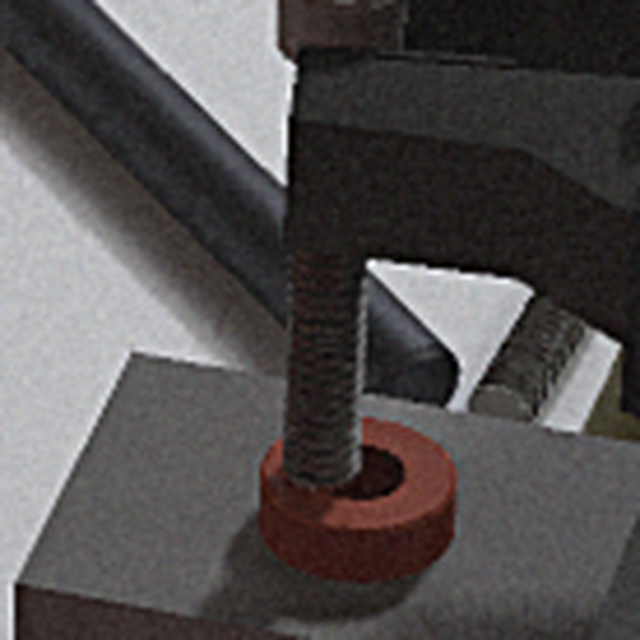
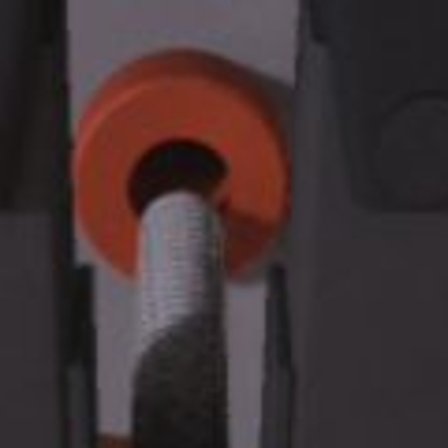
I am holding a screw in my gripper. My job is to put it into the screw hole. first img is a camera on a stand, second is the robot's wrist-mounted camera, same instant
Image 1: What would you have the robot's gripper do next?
Shift the screw 2.9 mm right. Then guide it straight in.
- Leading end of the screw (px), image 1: [320, 468]
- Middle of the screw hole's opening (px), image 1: [358, 472]
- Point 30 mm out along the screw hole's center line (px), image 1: [374, 140]
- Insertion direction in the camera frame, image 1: [-0.02, 0.77, 0.64]
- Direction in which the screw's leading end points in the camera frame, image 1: [-0.02, 0.77, 0.64]
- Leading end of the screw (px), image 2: [181, 231]
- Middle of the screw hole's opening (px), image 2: [180, 189]
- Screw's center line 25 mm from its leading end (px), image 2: [179, 425]
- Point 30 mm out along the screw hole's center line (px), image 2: [178, 426]
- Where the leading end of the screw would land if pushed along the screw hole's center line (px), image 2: [181, 230]
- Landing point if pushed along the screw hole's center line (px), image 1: [320, 469]

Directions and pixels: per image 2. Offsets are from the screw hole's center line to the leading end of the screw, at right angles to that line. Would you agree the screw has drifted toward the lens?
No
